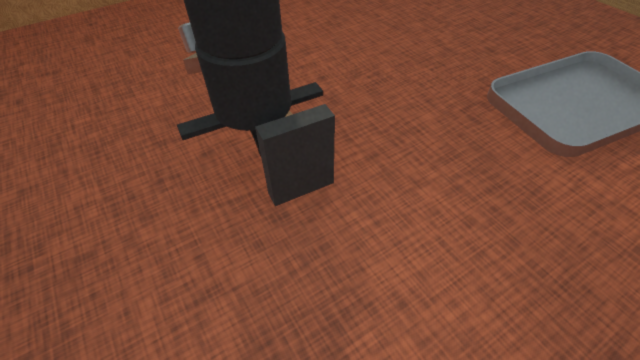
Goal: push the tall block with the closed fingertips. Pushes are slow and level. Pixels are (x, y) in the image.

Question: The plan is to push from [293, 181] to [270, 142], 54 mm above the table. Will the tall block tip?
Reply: Yes
